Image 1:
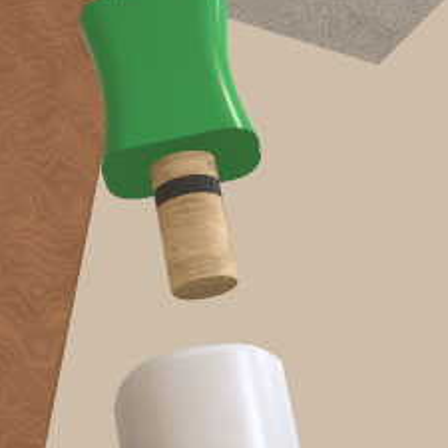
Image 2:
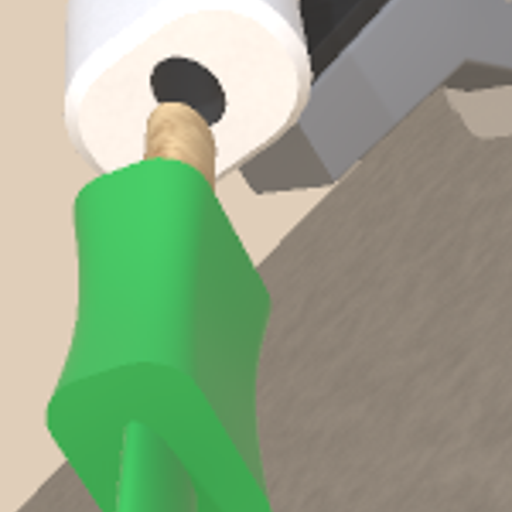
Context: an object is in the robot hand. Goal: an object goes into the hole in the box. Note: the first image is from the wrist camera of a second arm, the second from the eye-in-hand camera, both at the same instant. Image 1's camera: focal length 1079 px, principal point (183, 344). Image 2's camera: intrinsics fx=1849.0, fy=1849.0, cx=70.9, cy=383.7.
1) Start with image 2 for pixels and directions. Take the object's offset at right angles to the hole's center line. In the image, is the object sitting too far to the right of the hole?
No
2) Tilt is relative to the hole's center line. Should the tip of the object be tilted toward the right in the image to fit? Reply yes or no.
no
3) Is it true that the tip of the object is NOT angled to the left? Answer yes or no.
yes
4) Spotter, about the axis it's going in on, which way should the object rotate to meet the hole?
Counterclockwise
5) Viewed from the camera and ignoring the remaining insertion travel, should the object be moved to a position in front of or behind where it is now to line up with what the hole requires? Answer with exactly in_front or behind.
behind
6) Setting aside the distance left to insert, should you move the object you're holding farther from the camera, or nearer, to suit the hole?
Farther
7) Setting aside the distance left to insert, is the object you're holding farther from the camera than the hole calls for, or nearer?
Nearer
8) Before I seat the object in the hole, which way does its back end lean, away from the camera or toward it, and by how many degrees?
Away from the camera, by 2 degrees.
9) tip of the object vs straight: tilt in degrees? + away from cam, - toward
-2°
